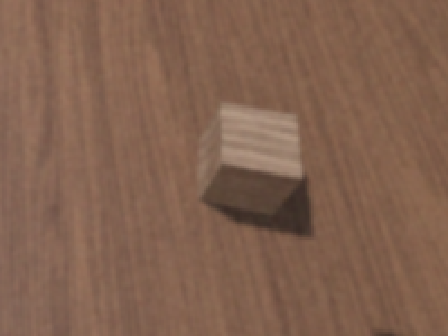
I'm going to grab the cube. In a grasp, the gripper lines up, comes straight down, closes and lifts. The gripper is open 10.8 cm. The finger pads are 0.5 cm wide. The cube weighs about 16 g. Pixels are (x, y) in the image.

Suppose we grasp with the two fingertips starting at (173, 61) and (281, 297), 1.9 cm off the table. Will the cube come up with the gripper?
No.
